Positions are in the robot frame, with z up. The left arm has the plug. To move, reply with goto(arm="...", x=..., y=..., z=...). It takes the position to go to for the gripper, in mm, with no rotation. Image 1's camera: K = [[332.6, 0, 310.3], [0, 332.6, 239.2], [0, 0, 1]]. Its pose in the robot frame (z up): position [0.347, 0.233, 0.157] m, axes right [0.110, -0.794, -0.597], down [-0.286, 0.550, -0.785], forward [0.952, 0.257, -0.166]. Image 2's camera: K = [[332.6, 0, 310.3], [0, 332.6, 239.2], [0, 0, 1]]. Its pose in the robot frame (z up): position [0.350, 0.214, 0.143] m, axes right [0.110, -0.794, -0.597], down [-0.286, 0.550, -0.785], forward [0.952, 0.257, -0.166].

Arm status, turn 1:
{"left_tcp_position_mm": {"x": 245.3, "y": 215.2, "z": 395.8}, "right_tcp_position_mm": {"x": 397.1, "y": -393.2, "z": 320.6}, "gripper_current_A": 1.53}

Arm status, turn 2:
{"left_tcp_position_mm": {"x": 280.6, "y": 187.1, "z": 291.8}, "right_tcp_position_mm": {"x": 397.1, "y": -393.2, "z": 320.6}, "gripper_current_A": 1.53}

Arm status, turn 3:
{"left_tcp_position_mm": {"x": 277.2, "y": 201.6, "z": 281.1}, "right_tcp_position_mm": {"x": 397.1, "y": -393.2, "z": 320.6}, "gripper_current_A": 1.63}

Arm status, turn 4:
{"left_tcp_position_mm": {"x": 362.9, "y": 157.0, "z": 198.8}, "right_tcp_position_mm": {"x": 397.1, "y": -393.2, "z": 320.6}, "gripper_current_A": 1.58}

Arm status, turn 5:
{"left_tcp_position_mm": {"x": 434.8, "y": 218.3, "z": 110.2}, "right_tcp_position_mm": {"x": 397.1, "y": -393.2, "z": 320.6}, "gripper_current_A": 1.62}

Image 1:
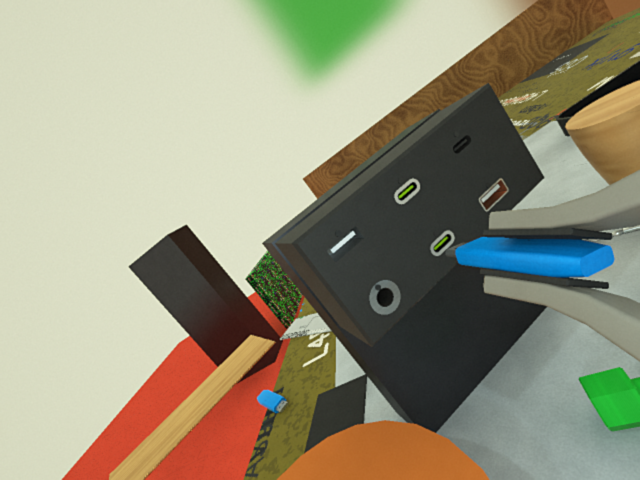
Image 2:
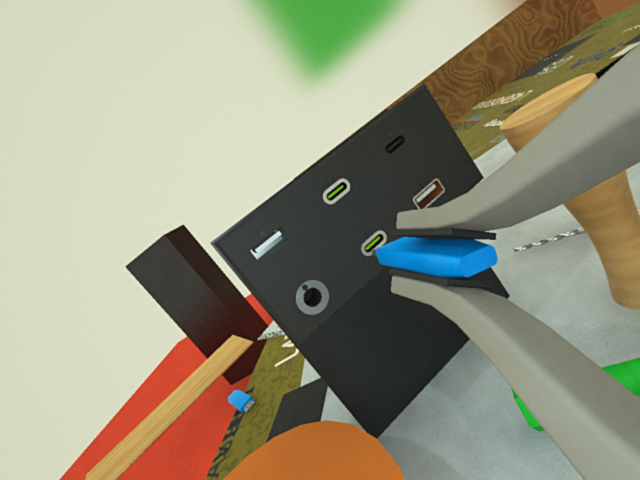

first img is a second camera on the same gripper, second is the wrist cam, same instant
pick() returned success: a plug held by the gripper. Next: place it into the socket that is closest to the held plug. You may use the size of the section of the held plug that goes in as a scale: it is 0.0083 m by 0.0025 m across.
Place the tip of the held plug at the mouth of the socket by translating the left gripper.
goto(arm="left", x=441.6, y=220.2, z=111.5)
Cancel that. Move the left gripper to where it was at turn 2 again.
goto(arm="left", x=280.6, y=187.1, z=291.8)
